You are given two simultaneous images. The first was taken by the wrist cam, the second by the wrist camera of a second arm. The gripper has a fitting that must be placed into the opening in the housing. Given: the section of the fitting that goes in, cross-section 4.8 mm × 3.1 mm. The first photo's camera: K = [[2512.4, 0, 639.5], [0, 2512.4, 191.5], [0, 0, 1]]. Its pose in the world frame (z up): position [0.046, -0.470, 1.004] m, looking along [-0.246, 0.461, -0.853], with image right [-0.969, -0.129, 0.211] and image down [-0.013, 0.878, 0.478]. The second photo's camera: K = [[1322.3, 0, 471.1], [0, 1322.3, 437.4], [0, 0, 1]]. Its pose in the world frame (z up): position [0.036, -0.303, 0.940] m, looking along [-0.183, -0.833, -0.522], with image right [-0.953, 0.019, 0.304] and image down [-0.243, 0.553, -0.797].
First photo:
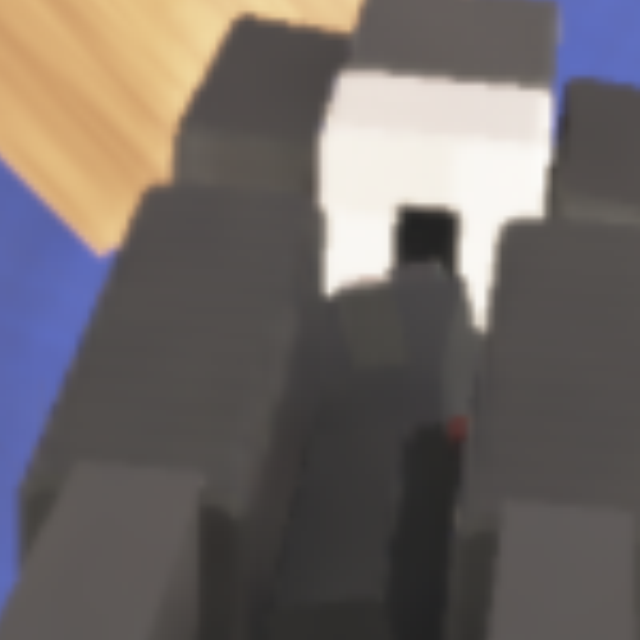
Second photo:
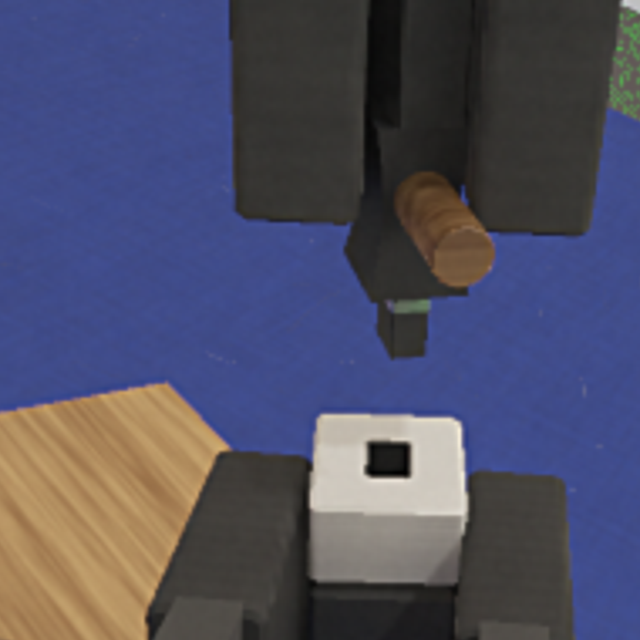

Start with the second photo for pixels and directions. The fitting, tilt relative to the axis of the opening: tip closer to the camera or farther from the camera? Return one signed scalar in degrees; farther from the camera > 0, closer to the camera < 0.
0

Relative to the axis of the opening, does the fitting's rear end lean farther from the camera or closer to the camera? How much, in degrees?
0 degrees

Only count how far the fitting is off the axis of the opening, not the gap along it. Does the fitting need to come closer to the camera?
Yes.

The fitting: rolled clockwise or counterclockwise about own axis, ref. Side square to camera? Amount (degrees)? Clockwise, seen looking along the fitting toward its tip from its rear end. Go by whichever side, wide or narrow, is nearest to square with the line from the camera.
Counterclockwise, 17 degrees

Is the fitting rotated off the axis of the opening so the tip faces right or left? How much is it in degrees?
0 degrees

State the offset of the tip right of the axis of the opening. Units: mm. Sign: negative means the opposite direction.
0.5

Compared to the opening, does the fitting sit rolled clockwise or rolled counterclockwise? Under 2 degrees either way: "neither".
Counterclockwise

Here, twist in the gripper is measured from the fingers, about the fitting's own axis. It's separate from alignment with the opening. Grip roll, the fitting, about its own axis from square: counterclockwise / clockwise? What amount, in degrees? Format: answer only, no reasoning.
Counterclockwise, 15 degrees

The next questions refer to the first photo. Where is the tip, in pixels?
(421, 299)

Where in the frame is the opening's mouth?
(426, 248)

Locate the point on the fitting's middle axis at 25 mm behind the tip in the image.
(371, 568)

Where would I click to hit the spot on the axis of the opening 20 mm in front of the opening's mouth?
(390, 432)

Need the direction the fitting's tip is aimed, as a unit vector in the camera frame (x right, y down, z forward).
[0.02, -0.46, 0.89]

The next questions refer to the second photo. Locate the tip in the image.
(400, 344)

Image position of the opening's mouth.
(389, 459)

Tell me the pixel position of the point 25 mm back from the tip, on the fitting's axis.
(417, 49)

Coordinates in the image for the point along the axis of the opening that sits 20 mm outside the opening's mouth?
(400, 249)

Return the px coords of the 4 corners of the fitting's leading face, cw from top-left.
(375, 332), (410, 329), (426, 357), (390, 360)

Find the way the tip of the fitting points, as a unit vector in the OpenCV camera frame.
[-0.08, 0.83, 0.55]

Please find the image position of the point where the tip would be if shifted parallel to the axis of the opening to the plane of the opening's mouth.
(395, 444)

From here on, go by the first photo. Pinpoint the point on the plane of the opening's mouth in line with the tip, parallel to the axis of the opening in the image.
(437, 213)

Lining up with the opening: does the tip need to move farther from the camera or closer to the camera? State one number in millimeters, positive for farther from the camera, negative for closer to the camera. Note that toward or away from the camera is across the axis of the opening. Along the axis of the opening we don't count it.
2.4

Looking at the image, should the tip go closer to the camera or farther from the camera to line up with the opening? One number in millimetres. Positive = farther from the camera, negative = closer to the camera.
2.4
